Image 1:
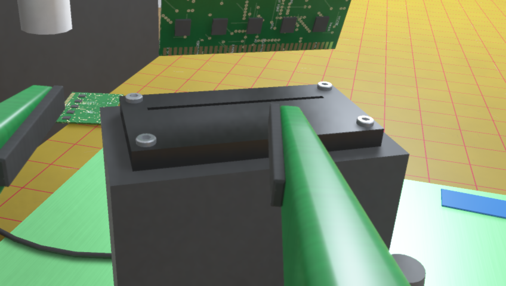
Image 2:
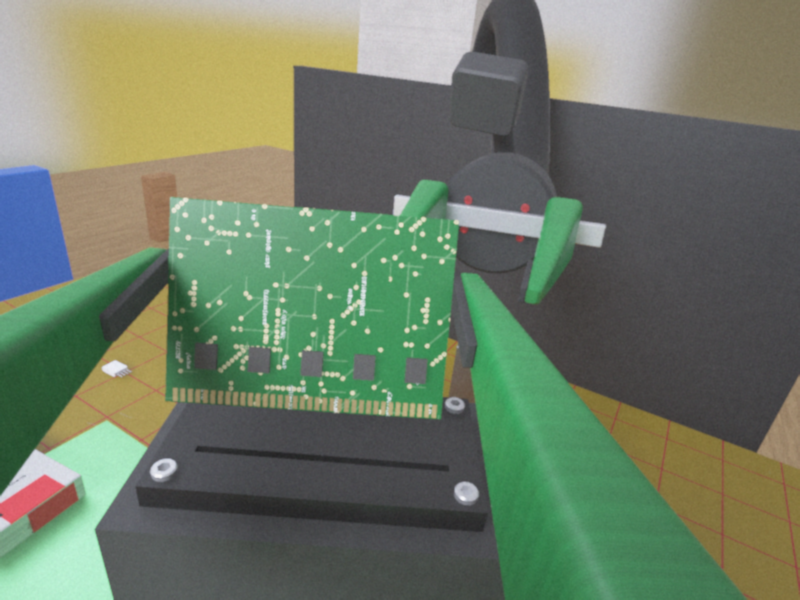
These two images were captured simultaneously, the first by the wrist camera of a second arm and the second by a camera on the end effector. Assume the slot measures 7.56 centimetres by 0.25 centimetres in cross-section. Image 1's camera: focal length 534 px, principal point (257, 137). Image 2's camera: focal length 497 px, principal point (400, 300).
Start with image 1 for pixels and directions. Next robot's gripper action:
Tilt the grasped module's rear end 6 degrees left and 19 degrees away from the camera, pivoting on its leading end. Shift the grasped module 3.7 mm left and 4.7 mm towards the camera. Then slide it straight in.
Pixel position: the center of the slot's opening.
(239, 102)
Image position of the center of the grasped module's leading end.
(251, 51)
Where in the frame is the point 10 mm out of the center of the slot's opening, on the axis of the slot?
(240, 79)
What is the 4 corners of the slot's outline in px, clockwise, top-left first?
(148, 107), (320, 96), (323, 98), (149, 110)
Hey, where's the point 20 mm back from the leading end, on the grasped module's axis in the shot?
(259, 9)
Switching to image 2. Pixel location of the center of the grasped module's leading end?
(304, 409)
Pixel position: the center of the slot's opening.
(323, 458)
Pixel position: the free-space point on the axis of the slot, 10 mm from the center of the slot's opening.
(324, 432)
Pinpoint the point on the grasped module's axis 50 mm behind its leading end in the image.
(315, 225)
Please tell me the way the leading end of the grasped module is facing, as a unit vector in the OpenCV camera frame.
[-0.08, 0.99, 0.12]
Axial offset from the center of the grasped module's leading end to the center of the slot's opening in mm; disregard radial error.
20.7 mm
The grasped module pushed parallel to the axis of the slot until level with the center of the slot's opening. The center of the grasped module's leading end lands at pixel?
(304, 465)
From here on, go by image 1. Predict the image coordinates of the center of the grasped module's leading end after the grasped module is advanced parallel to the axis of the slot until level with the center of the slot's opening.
(248, 98)
